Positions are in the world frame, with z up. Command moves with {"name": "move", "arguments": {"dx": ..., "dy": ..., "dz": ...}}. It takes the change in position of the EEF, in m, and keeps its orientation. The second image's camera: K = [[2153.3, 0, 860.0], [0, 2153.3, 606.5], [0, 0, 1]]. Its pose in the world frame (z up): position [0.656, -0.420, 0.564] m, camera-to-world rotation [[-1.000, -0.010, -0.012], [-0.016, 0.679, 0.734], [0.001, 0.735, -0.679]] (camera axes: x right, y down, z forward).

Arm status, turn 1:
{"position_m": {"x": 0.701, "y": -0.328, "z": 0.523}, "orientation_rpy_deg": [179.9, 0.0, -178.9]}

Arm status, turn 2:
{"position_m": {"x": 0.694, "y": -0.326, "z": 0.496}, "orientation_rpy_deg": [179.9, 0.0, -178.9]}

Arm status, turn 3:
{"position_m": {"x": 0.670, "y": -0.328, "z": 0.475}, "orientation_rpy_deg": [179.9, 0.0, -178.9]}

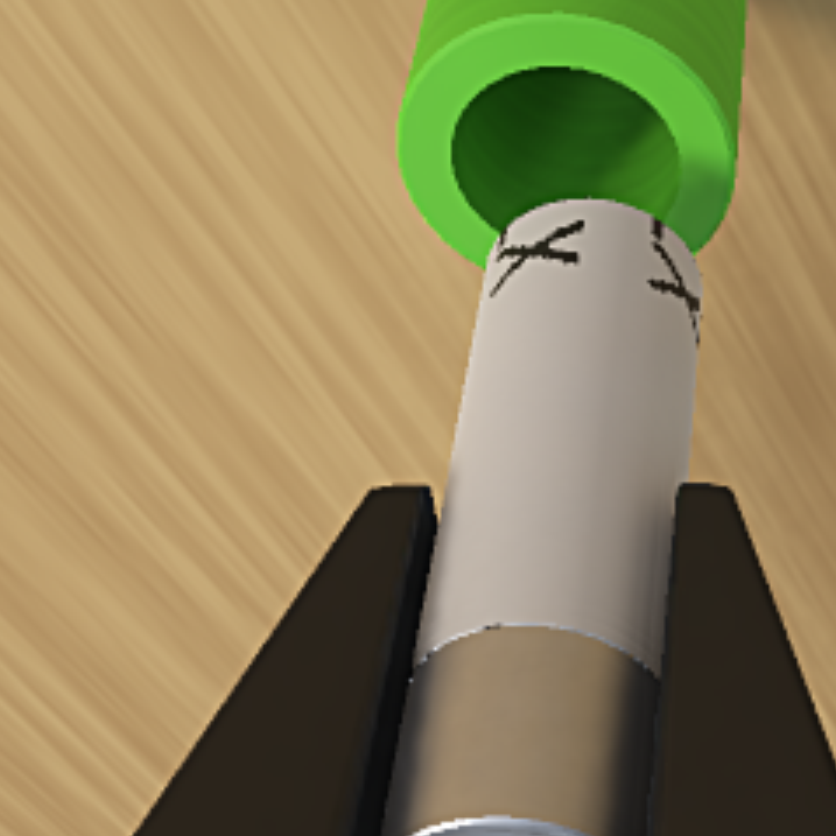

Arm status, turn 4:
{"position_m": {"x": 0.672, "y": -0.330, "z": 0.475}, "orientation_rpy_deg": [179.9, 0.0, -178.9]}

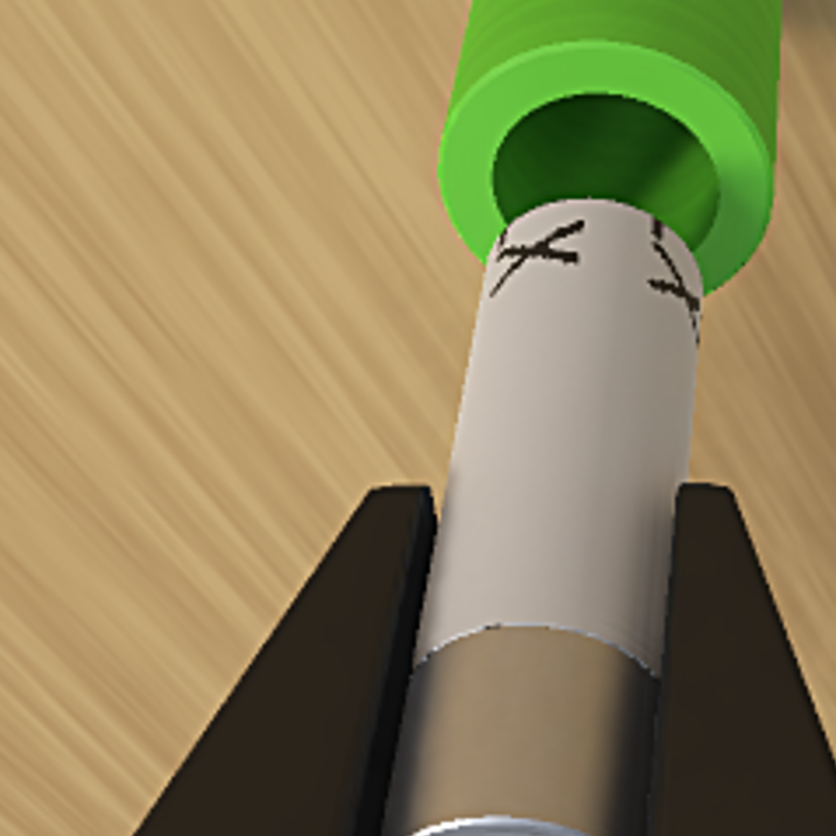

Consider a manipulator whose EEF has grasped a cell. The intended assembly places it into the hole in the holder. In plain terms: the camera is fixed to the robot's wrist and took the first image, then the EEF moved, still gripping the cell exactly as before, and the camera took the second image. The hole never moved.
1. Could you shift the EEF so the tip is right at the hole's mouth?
{"name": "move", "arguments": {"dx": 0.000, "dy": 0.000, "dz": -0.010}}
